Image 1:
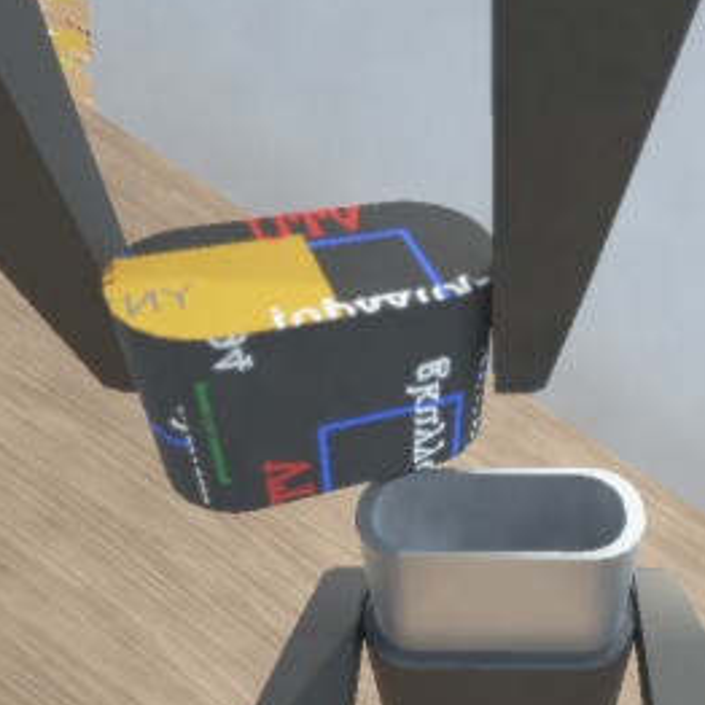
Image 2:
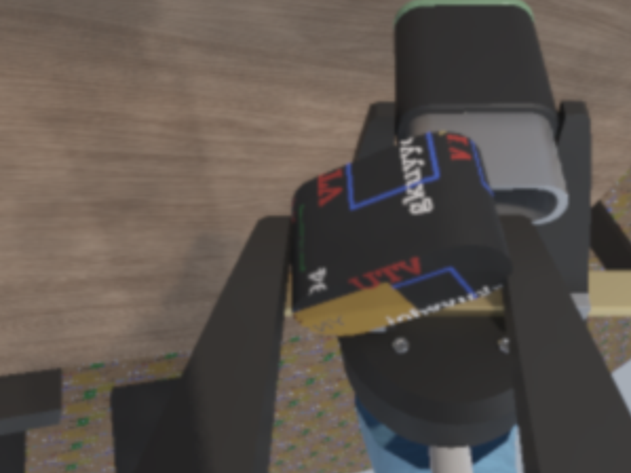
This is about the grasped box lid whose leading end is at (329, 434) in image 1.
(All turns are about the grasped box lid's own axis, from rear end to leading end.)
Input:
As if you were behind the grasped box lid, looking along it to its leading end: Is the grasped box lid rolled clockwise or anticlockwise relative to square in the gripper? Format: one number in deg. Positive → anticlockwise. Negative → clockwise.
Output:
25

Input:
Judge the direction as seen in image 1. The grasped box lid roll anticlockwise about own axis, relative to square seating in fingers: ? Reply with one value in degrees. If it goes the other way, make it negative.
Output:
25
